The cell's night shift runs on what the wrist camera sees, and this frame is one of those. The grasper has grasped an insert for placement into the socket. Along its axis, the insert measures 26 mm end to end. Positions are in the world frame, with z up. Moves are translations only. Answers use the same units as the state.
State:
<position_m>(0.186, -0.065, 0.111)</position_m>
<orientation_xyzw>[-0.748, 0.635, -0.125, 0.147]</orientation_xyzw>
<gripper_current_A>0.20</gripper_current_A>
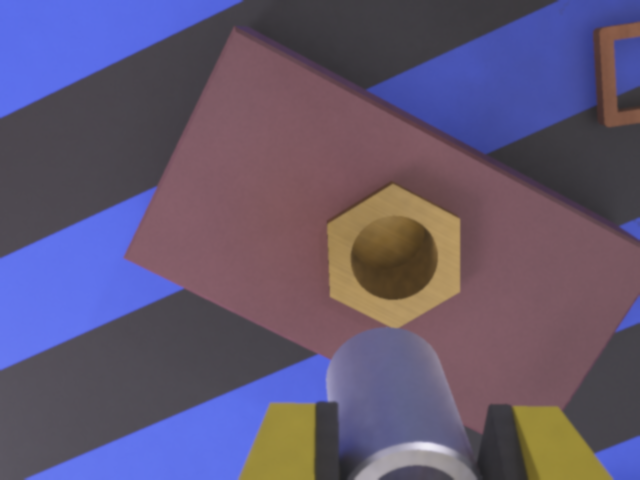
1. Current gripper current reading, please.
0.20 A
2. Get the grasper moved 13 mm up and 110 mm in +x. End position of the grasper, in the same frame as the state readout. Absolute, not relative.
(0.296, -0.065, 0.124)
